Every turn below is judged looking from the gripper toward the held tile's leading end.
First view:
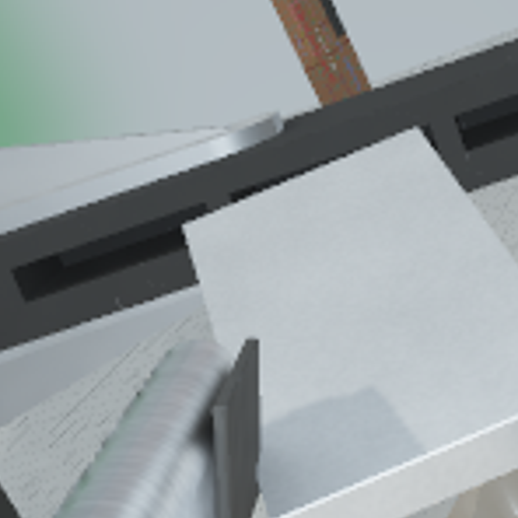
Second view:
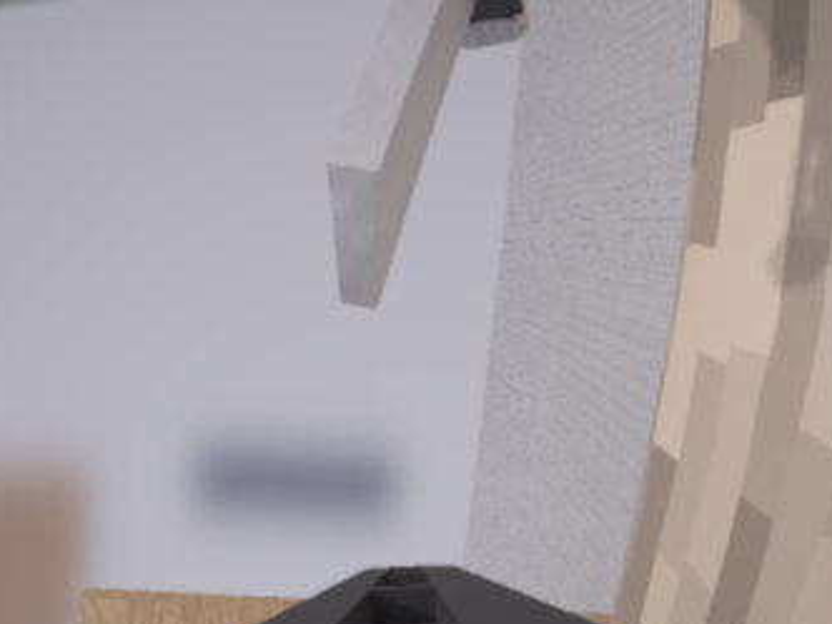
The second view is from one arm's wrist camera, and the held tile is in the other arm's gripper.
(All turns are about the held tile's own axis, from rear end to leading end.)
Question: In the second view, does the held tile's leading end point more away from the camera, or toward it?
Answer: toward

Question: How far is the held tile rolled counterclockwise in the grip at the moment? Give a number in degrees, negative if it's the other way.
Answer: 19

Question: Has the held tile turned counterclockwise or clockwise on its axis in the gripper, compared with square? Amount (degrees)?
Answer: counterclockwise, 19 degrees
